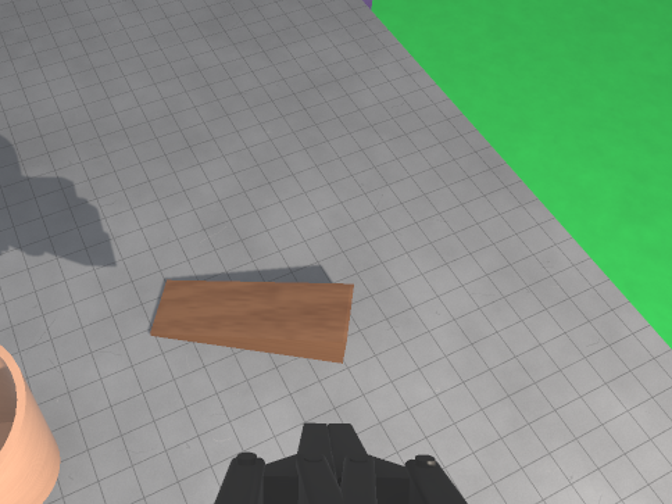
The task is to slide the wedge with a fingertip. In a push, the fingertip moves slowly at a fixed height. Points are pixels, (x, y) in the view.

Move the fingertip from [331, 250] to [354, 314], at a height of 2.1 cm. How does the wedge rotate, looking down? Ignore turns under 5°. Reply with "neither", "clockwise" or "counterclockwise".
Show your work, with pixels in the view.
In the view, it goes mostly down.
The center of mass is at [276, 317]. Projected to the push's height, it's at [276, 306].
The push's line passes right of the center of mass.
Pushing down, right of the center of mass, turns it clockwise.
Answer: clockwise
